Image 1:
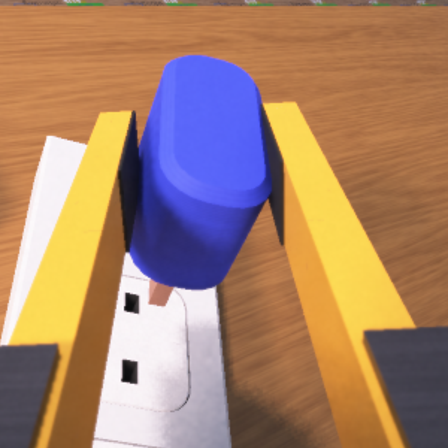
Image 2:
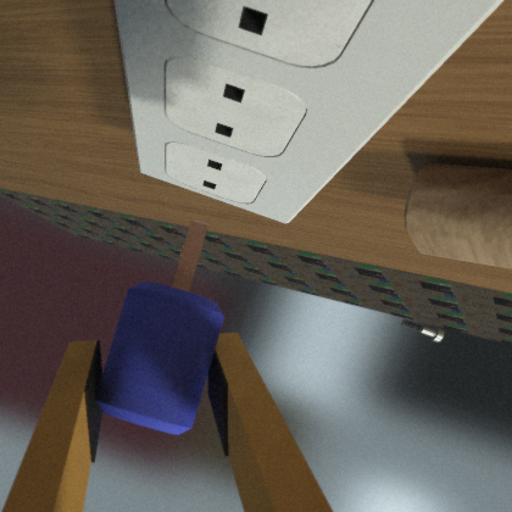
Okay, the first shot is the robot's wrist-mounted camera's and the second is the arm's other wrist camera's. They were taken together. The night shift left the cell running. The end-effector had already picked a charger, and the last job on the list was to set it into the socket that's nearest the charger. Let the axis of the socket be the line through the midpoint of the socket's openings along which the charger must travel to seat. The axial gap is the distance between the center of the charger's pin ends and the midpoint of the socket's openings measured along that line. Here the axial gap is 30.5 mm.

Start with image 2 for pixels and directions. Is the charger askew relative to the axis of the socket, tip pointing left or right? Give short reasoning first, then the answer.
Tip at (194, 236)
30 mm back along its center line: (160, 352)
If it were straight, that would be at (152, 350)
The difference has a component of 7.7 px right
At about 4.04 px/mm, that's 7.7 / 4.04 = 1.9 mm
Its tail end leans asin(1.9 / 30) = 4° that way, so its tip points left
Answer: Left
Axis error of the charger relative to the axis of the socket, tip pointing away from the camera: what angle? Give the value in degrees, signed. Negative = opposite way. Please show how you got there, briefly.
If it were straight, the charger would be seen about 79° from end-on
It's seen about 75° from end-on
Its tail end leans 79 - 75 = 4° towards the camera, so its tip points away from the camera
Answer: +4
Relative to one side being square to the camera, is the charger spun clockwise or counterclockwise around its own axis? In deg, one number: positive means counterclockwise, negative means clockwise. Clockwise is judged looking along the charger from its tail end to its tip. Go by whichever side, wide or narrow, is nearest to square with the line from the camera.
-1
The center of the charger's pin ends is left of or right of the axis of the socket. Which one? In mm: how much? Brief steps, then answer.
Tip at (194, 236), socket at (228, 113)
Gap along the axis ≈ 30.5 mm
Pushed straight in, it lands at (237, 118)
Its miss has a component of 10.5 px right
Scale that way ≈ 4.1 px/mm
Offset = 10.5 / 4.1 = 2.6 mm
Answer: Right, 2.6 mm
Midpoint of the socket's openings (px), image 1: (131, 335)
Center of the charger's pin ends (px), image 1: (158, 258)
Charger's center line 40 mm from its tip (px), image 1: (207, 140)
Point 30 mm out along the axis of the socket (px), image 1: (167, 264)
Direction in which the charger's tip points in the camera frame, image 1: [-0.27, 0.72, 0.63]
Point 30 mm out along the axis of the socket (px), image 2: (185, 230)
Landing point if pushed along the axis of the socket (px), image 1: (122, 331)
